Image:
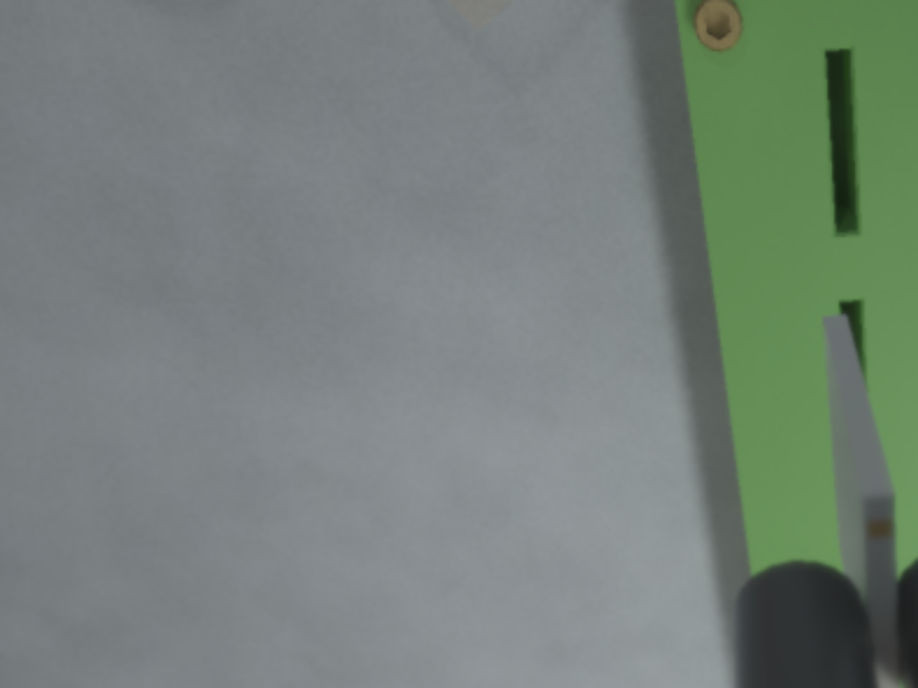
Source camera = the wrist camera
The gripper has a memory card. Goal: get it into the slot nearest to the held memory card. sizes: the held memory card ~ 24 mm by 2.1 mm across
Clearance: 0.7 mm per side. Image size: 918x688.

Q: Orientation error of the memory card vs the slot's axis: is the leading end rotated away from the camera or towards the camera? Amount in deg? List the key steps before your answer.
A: If it were straight, the memory card would be seen about 29° from end-on
It's seen about 27° from end-on
Its rear end leans 29 - 27 = 2° towards the camera, so its leading end points away from the camera
Final answer: Away, 2°
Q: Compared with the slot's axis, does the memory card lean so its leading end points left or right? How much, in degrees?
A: Left, 1°
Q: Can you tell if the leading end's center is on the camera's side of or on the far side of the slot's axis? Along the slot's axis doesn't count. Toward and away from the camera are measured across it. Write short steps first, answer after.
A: Leading end at (842, 436), slot at (842, 146)
Gap along the axis ≈ 76.7 mm
Pushed straight in, it lands at (795, 193)
Its miss has a component of 31.0 px away from the camera
Scale that way ≈ 6.97 px/mm
Offset = 31.0 / 6.97 = 4.4 mm
Final answer: Far side
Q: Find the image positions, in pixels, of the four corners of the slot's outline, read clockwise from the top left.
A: (825, 51), (850, 49), (858, 232), (835, 234)
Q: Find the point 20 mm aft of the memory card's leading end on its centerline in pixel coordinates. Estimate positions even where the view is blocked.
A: (865, 550)
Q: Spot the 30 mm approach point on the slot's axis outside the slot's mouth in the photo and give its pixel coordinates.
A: (864, 210)
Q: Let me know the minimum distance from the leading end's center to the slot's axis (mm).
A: 9.7 mm
